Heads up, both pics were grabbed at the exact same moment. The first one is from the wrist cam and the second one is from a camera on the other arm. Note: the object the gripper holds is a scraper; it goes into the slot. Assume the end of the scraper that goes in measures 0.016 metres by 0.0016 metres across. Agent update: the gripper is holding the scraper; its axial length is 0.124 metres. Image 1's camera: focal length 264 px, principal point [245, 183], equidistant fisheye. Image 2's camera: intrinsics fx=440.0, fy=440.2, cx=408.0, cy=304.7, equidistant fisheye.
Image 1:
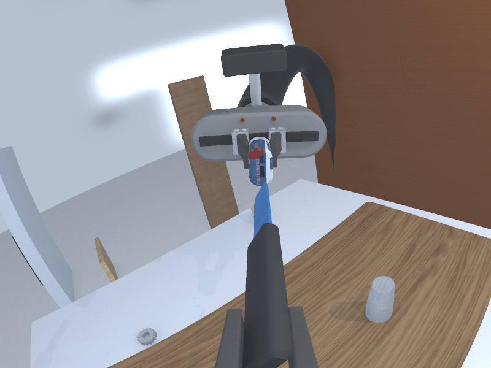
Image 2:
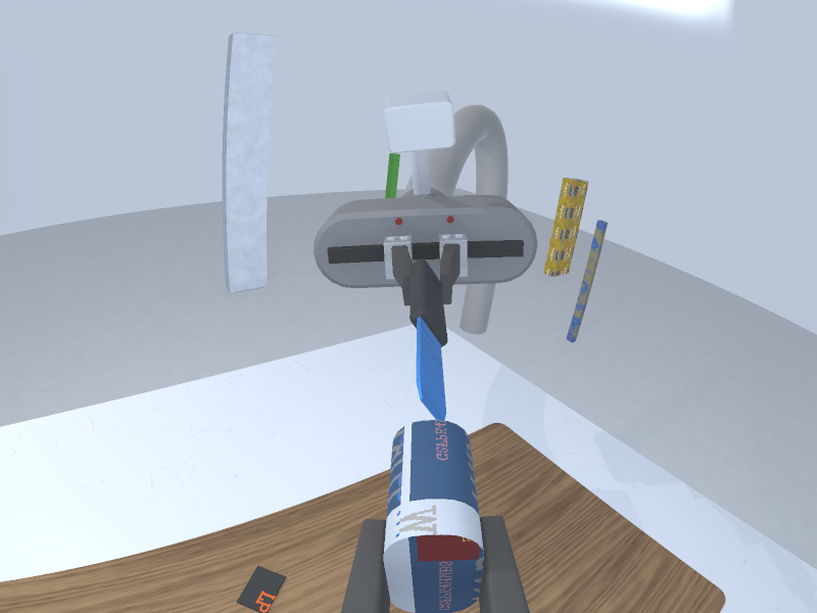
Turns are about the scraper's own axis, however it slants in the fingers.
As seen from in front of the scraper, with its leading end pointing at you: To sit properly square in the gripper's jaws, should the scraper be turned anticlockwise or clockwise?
clockwise
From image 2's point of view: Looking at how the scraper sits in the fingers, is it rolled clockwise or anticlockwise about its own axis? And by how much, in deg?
anticlockwise, 31 deg
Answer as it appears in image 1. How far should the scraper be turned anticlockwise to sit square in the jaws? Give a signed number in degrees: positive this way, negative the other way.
+31
